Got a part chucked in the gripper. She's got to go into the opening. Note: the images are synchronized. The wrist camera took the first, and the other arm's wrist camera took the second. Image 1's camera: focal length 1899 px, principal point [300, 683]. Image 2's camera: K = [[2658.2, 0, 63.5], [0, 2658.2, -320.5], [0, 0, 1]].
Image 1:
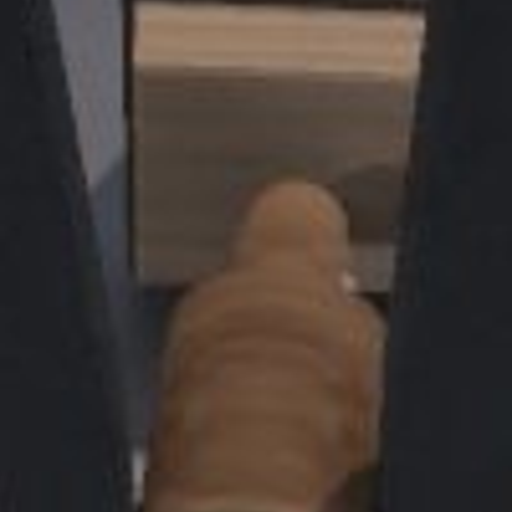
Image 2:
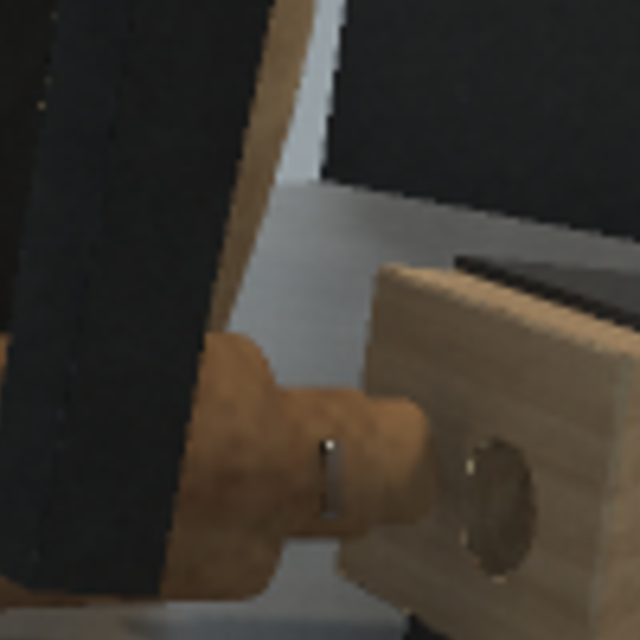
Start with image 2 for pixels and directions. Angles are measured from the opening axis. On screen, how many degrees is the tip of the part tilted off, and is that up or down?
4.2°, up
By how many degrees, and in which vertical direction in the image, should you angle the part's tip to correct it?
4.2° down
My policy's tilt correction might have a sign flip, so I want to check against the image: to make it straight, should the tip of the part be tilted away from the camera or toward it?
The tip should be tilted away from the camera.
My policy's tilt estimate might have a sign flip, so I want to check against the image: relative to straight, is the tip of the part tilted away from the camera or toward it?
The tip is tilted toward the camera.
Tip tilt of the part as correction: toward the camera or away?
As correction, the tip should be tilted 6.9° away from the camera.
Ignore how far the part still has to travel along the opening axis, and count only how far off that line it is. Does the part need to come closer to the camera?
Yes.
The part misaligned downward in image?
No
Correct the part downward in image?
Yes
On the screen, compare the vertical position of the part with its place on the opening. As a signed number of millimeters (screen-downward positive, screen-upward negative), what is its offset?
-3.3 mm
